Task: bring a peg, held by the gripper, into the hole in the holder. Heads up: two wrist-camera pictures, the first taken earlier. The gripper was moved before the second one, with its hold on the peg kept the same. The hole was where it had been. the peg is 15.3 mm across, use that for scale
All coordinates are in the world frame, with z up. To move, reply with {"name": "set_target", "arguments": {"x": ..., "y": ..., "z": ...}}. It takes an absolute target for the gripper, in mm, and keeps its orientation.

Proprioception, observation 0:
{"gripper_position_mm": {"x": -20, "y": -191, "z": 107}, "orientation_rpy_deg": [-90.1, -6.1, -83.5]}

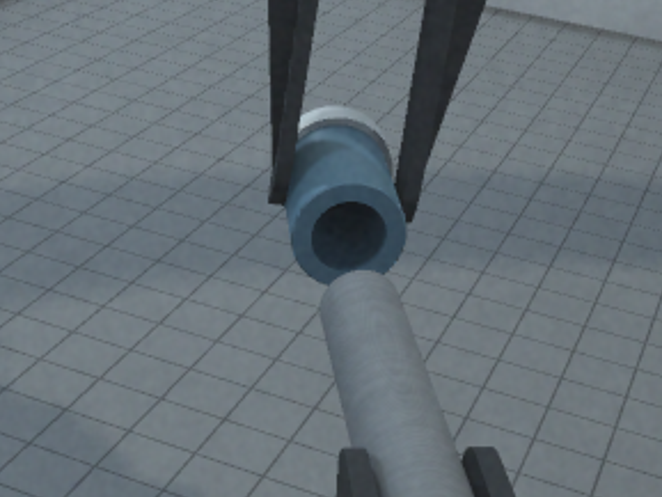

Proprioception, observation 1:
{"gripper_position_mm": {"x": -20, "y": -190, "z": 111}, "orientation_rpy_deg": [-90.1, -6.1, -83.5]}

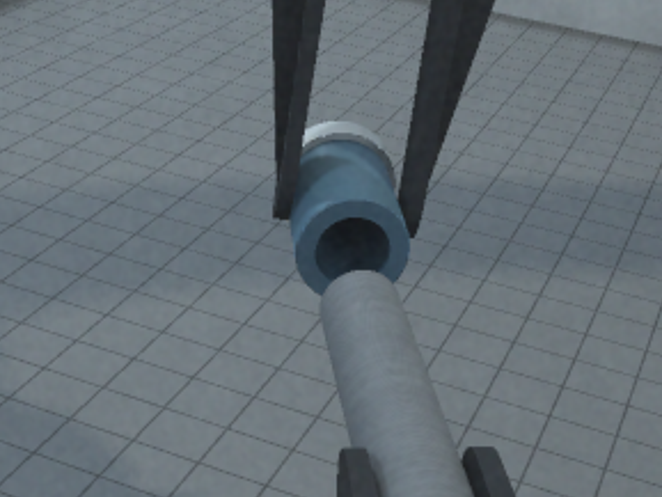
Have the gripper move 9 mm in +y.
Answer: {"name": "set_target", "arguments": {"x": -20, "y": -181, "z": 111}}

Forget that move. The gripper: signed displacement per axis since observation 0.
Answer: {"x": 0, "y": 1, "z": 4}

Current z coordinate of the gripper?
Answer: 111
